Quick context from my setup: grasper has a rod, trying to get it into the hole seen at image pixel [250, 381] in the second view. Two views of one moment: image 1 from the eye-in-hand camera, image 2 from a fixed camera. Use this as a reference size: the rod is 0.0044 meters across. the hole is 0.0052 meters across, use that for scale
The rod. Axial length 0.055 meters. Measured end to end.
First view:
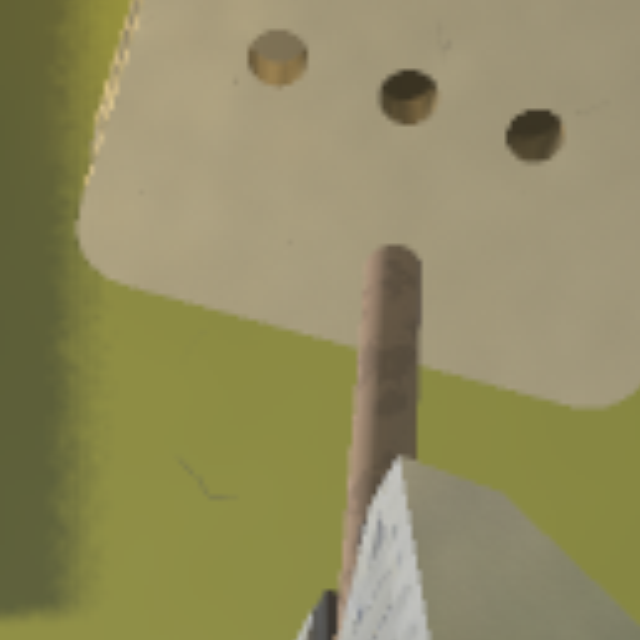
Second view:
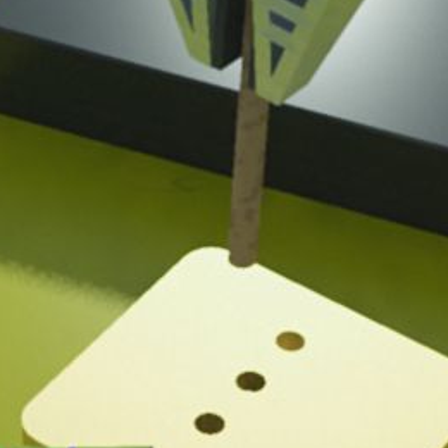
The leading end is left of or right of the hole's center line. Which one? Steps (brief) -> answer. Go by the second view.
Leading end at x=241, y=260, hole at x=250, y=381
Gap along the axis ≈ 22.9 mm
Pushed straight in, it lands at x=233, y=367
Its miss has a component of 18.5 px left
Scale that way ≈ 6.26 px/mm
Offset = 18.5 / 6.26 = 3.0 mm
Answer: left
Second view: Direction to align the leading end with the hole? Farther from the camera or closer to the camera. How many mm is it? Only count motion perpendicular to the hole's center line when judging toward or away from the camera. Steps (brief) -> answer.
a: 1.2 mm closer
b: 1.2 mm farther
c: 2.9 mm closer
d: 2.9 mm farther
The second view: leading end at x=241, y=260, hole at x=250, y=381
The first view: leading end at x=393, y=269, hole at x=408, y=97
Let g be the gap along the axis, d the offset away from the second view's camera, and s the offset to the right in the second view
s ≈ -3.0 mm
In the second view it looks 18.4 mm out along the axis: 0.71 g + 0.7 d = 18.4
In the first view it looks -2.6 mm across the axis (right is positive): -1.0 d - 0.09 s = -2.6
Solving: g = 23.1 mm, d = 2.9 mm
Answer: c
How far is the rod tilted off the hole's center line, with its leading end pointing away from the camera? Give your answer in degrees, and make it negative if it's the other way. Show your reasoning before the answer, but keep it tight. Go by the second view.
Leading end at x=241, y=260
20 mm back along its center line: x=249, y=152
If it were straight, that would be at x=249, y=158
The difference has a component of 6.4 px farther from the camera
At about 4.33 px/mm, that's 6.4 / 4.33 = 1.5 mm
Its back end leans asin(1.5 / 20) = 4° that way, so its leading end points closer to the camera
Answer: -4
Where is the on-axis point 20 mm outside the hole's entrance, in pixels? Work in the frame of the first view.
x=421, y=210
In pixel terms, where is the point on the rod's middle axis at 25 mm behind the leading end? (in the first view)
x=382, y=467
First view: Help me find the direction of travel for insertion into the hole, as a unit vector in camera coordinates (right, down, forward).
[-0.05, -0.51, 0.86]
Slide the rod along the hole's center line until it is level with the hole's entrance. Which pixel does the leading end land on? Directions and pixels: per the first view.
x=382, y=135
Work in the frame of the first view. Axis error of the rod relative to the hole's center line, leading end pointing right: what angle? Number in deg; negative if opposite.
4
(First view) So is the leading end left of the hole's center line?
yes
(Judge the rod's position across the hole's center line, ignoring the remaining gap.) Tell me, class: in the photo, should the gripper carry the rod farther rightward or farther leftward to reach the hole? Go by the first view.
It should carry it farther rightward.
